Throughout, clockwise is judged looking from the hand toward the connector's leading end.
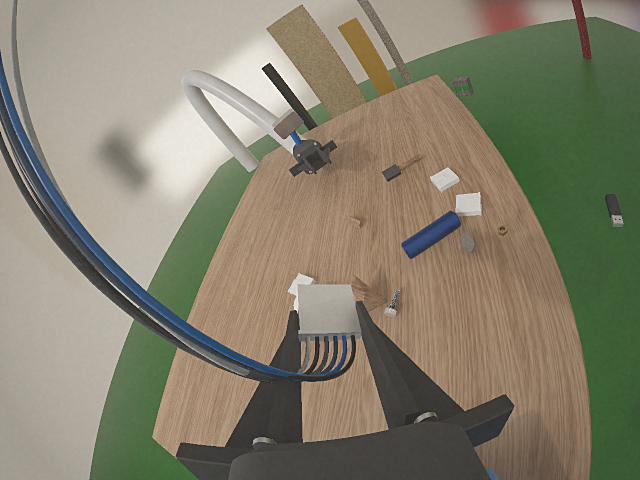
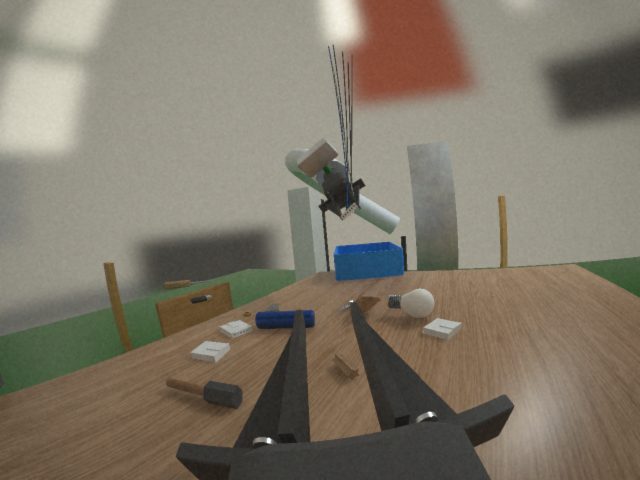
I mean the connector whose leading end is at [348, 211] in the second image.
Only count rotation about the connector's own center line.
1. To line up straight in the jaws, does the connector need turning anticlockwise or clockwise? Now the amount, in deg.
anticlockwise, 13.0°
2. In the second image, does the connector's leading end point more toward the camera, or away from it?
toward
